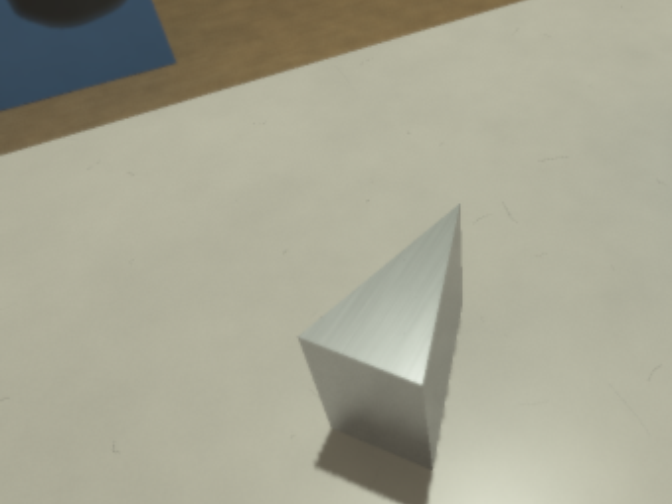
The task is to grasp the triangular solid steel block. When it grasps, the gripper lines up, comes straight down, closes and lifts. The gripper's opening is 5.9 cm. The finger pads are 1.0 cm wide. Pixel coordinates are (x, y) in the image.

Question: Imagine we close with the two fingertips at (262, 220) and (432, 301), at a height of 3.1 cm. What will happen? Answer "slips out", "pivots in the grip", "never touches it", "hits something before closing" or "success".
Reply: hits something before closing
